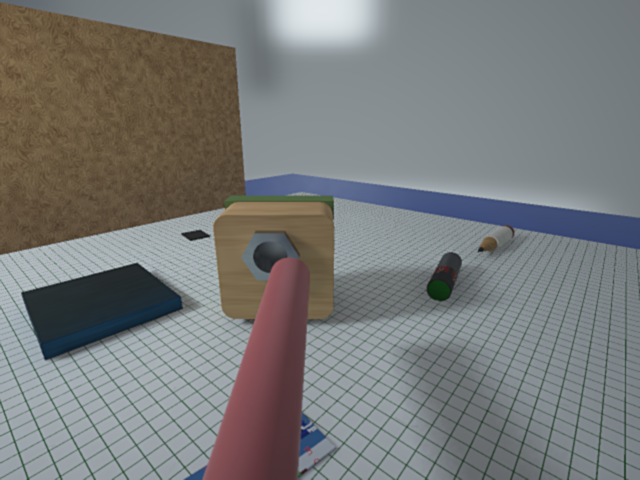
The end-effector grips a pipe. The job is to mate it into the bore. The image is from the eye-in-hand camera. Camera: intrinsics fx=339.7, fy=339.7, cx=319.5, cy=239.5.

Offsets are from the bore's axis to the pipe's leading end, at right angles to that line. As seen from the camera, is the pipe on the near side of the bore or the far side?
near
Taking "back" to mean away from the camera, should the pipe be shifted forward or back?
back
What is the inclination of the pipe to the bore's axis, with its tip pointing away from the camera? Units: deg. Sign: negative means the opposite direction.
0.0
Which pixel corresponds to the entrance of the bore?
[270, 257]
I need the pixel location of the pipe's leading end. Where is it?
[290, 275]
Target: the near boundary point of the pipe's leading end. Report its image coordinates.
[295, 258]
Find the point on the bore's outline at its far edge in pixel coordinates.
[266, 272]
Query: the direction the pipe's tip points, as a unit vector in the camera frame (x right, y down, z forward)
[0.00, -0.32, 0.95]
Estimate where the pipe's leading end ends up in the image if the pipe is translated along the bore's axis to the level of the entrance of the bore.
[294, 255]
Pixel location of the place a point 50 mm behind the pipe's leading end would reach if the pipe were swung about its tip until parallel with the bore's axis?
[279, 331]
